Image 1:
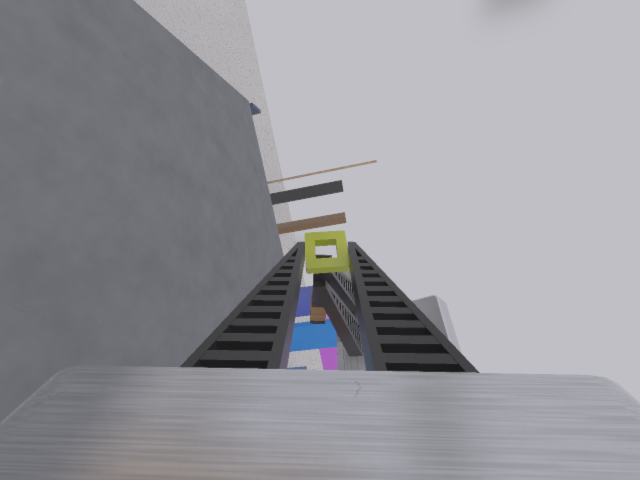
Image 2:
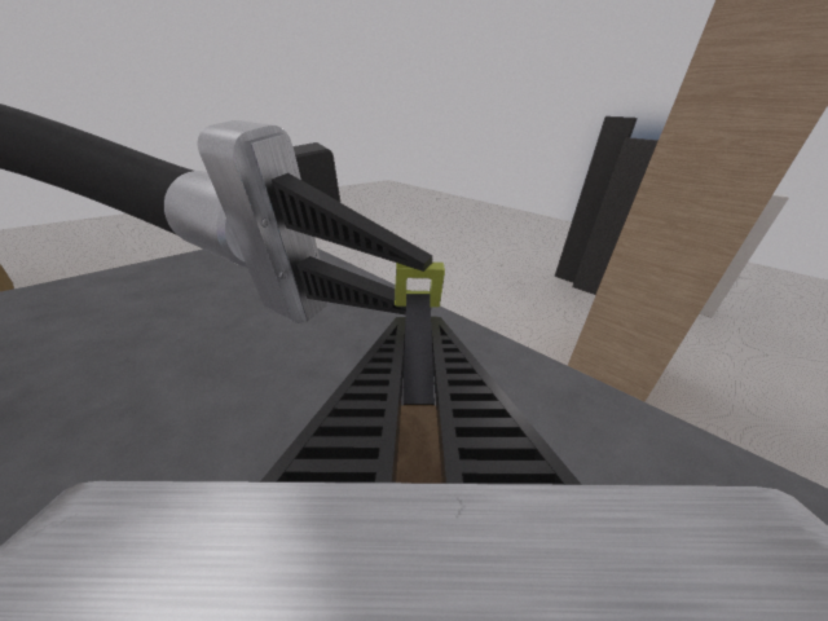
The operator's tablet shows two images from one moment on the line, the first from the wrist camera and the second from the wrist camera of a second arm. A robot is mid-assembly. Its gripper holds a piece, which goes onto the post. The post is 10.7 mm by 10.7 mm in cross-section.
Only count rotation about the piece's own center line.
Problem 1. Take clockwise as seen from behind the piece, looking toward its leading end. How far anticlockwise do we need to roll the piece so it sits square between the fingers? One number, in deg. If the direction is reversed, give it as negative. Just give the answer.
-4
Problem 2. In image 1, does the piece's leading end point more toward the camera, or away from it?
Away
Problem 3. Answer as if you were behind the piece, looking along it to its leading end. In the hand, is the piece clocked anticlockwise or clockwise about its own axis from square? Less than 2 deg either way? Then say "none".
Anticlockwise
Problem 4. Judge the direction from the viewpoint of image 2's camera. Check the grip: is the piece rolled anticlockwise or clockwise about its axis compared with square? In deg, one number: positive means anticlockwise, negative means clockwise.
-4
